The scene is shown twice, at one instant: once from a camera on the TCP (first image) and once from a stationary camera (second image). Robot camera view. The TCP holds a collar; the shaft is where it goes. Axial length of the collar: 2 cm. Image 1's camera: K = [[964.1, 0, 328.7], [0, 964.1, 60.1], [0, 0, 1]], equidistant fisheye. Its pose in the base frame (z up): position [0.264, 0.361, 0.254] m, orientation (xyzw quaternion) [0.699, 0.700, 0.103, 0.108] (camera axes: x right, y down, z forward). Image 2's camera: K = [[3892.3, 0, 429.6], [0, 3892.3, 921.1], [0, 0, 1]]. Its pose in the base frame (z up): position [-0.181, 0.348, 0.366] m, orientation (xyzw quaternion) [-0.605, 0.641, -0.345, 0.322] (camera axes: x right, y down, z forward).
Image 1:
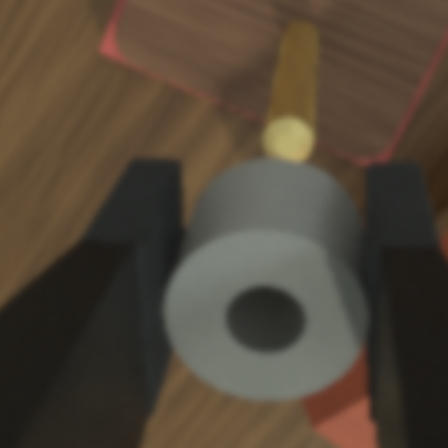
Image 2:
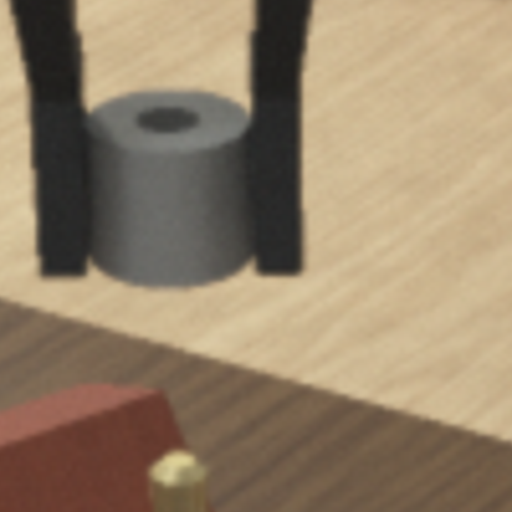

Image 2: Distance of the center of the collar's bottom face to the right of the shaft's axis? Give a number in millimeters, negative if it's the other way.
0.0
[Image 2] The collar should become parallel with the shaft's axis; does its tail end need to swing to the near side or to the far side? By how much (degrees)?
0°
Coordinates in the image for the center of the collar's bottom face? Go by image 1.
(275,237)
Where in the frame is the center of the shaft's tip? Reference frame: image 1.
(287,145)
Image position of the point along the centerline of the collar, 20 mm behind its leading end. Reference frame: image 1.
(265,320)
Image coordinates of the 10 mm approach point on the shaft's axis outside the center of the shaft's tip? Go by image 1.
(284,170)
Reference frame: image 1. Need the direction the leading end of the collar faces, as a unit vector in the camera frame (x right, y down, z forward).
[0.01, -0.29, 0.96]
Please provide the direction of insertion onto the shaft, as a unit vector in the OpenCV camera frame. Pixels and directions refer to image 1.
[0.01, -0.29, 0.96]
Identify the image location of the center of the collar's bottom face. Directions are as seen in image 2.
(172,256)
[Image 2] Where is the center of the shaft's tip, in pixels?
(178,460)
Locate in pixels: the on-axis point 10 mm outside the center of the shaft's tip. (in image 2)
(176,397)
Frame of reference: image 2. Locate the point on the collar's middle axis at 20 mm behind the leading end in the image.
(167,120)
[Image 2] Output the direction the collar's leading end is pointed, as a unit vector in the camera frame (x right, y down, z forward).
[-0.01, 0.83, 0.55]
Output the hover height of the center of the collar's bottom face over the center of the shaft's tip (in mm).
31.7 mm
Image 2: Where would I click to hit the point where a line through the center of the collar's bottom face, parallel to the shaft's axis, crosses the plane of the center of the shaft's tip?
(178,460)
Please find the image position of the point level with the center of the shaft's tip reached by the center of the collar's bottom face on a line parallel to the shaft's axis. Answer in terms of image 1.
(287,145)
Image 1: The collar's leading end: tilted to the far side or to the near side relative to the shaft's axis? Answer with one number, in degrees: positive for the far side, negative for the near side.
0
